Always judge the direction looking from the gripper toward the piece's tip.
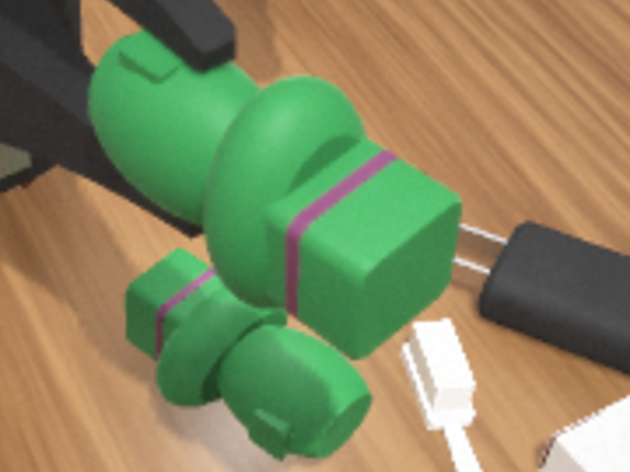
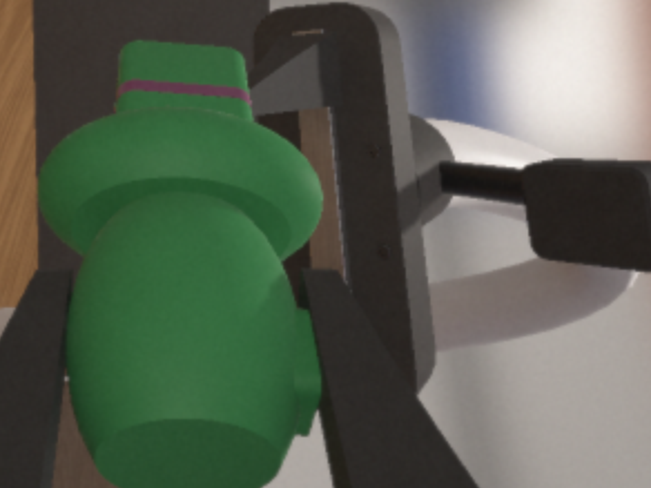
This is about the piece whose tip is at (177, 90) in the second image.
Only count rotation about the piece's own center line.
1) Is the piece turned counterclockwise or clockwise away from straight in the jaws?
Clockwise
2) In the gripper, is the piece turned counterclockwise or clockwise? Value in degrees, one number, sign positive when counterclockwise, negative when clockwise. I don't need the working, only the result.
-5
